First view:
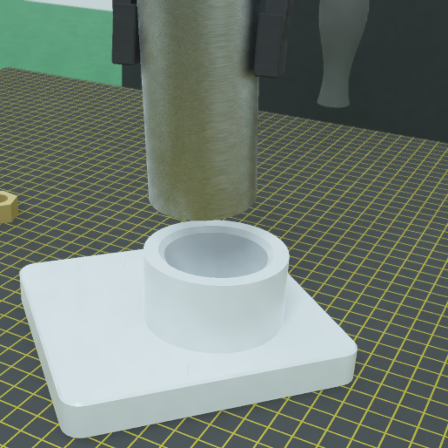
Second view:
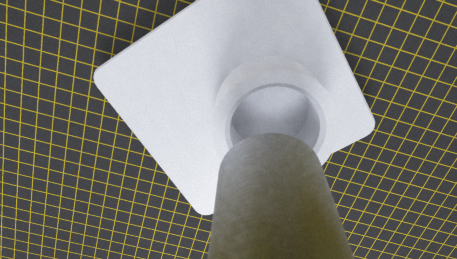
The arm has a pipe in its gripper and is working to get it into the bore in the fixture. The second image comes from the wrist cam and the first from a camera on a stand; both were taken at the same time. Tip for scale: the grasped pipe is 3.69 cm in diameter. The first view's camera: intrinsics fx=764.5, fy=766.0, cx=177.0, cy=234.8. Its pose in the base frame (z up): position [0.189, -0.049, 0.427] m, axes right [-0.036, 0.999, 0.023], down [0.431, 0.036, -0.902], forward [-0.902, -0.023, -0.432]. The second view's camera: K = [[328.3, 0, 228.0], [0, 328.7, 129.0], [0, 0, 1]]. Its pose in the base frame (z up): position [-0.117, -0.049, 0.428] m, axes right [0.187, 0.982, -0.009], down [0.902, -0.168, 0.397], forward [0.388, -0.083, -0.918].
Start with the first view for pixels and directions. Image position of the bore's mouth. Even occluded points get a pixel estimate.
[216, 250]
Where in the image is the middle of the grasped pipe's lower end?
[202, 194]
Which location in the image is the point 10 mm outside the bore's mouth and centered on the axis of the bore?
[217, 224]
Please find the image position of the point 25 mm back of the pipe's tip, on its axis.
[201, 126]
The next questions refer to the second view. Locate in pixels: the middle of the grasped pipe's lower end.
[269, 178]
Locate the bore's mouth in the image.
[275, 132]
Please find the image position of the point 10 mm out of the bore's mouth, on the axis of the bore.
[278, 142]
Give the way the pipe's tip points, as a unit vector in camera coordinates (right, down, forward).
[0.05, -0.48, 0.88]
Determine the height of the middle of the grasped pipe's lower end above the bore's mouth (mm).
24
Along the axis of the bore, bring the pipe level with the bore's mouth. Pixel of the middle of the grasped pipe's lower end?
[263, 147]
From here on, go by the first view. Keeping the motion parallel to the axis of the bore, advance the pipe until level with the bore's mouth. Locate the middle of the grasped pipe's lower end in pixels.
[200, 257]
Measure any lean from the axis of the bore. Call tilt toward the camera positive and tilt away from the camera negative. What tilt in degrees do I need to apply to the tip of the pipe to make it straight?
+5°
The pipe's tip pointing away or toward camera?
away
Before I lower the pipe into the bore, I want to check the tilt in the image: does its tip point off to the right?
Yes
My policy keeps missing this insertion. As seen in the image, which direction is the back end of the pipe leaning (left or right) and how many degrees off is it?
Left, 3 degrees
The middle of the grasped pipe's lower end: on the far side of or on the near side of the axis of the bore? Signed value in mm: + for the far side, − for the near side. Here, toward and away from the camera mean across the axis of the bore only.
-6
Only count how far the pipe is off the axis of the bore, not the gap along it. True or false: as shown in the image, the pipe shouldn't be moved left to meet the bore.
True
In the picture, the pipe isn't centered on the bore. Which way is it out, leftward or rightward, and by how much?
Leftward, 6 mm
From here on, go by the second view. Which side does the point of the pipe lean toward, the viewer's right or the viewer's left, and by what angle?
The viewer's right, 4°
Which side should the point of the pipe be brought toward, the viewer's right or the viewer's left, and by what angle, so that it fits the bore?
The viewer's left, 4°
